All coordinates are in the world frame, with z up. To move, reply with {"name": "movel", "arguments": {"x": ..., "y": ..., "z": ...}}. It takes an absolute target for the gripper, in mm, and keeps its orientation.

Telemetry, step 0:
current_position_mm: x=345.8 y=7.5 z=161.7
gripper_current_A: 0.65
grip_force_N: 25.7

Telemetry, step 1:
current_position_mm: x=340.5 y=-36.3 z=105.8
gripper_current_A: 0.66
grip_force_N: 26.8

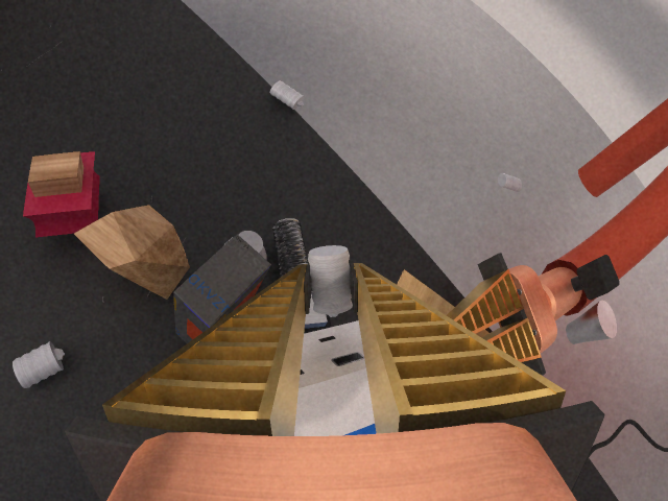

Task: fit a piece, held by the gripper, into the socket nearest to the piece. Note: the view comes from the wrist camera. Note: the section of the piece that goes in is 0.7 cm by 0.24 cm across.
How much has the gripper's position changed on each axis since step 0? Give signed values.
x=-5.3 y=-43.8 z=-55.9

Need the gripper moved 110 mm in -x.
{"name": "movel", "arguments": {"x": 230.5, "y": -36.3, "z": 105.8}}
